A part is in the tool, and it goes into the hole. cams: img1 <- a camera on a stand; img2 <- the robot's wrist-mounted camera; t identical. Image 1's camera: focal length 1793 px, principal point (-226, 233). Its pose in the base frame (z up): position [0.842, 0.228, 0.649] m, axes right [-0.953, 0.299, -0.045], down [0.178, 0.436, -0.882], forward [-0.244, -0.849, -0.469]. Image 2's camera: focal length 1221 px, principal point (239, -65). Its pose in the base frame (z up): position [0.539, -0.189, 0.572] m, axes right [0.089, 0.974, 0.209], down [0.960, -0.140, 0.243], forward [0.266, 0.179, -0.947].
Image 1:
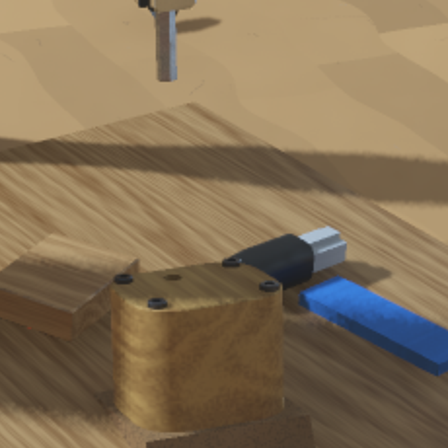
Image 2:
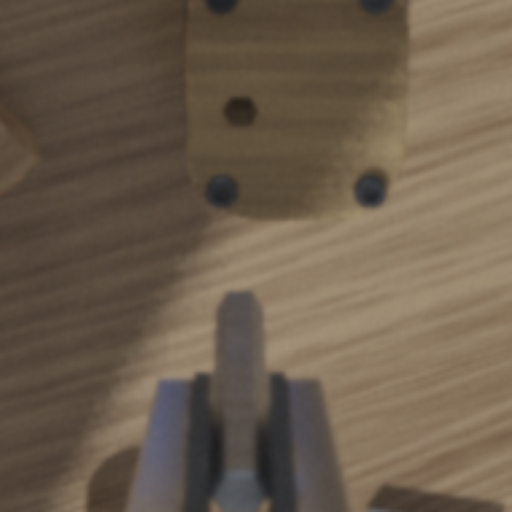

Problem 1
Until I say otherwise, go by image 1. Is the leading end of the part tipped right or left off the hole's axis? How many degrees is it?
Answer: 0°
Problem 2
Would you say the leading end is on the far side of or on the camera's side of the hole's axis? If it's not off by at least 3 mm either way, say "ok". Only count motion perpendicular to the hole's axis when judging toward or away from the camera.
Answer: ok
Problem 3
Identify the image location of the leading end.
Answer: (166, 80)
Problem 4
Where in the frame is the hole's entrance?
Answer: (172, 277)
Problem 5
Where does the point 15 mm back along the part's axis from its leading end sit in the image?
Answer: (165, 25)
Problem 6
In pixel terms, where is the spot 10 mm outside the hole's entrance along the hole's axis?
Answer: (171, 243)
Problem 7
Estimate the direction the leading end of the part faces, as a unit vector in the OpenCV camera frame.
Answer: [0.09, 0.96, 0.28]
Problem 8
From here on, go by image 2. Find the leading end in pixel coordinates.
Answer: (239, 307)
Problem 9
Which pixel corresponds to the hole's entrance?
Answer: (240, 111)
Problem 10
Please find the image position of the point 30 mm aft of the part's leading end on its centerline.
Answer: (239, 493)
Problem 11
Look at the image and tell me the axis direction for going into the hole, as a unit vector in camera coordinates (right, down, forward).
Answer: [0.00, -0.25, 0.97]
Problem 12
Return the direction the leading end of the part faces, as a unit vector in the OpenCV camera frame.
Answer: [0.00, -0.25, 0.97]
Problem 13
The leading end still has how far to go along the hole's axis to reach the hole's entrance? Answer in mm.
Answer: 56.1 mm
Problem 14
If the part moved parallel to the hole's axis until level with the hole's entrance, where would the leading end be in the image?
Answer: (240, 112)
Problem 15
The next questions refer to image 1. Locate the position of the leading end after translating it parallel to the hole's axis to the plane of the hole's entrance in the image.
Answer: (172, 277)
